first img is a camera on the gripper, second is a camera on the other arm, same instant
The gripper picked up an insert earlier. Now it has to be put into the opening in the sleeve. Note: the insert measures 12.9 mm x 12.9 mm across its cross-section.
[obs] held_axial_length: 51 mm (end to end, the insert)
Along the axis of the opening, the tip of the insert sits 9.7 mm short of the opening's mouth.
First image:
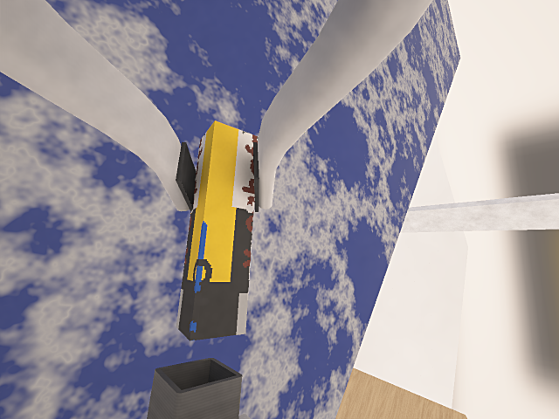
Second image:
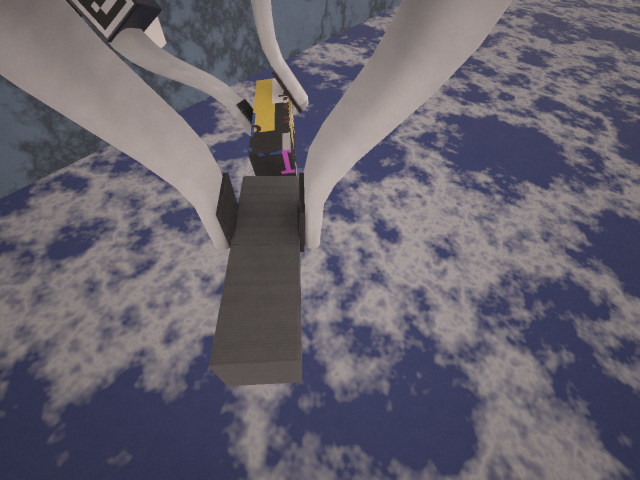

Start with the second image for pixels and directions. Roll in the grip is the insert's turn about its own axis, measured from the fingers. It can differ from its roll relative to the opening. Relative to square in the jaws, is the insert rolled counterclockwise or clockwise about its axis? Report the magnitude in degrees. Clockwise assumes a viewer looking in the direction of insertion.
Counterclockwise, 28°

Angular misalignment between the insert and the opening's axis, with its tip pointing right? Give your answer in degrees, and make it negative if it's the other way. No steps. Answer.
2

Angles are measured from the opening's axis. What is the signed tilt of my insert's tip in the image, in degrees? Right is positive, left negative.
2°

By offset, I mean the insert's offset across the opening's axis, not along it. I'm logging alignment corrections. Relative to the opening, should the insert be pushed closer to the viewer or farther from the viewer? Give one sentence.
It should be pushed farther from the viewer.

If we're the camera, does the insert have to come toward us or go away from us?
away from us

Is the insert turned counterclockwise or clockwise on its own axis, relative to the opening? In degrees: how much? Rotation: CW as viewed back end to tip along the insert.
Clockwise, 8°

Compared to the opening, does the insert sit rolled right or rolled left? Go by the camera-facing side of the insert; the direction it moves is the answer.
Left

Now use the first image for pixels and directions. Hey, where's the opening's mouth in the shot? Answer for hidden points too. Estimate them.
(198, 372)

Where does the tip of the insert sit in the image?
(209, 330)

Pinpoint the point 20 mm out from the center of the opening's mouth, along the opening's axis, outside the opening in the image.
(209, 285)

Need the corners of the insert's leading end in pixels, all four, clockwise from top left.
(176, 327), (224, 322), (245, 333), (189, 341)

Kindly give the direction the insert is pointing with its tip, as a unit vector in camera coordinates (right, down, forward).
[-0.04, 0.97, -0.23]

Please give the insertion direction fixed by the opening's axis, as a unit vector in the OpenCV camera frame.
[-0.05, 0.96, -0.26]

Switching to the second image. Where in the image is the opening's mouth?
(272, 196)

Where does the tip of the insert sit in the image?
(274, 169)

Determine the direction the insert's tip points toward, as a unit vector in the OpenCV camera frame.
[0.09, 0.78, -0.61]

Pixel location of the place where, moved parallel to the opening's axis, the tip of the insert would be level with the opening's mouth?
(272, 189)

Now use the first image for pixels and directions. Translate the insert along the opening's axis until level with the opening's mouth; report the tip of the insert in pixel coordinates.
(204, 376)
